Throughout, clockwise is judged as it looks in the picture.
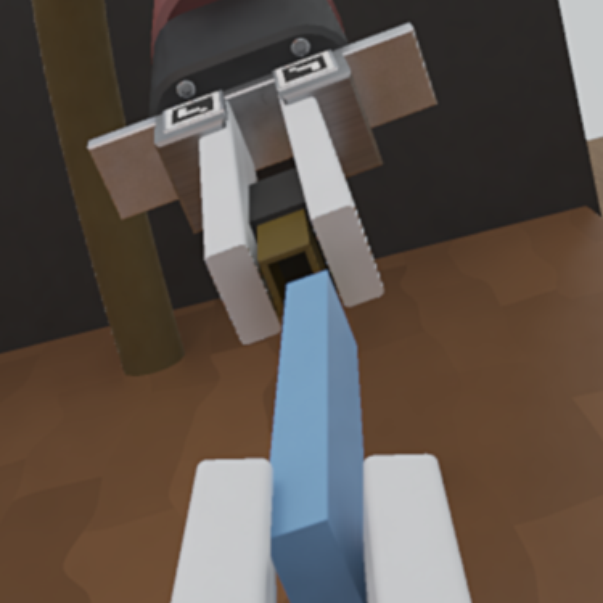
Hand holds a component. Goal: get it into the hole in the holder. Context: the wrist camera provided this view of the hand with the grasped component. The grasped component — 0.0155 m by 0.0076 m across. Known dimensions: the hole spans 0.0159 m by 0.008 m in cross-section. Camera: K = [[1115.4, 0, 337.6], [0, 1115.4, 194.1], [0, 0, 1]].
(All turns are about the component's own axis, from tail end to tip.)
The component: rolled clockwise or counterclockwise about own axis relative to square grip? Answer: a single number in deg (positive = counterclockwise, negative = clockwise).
20

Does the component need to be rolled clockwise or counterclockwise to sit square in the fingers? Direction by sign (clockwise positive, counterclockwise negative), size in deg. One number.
20
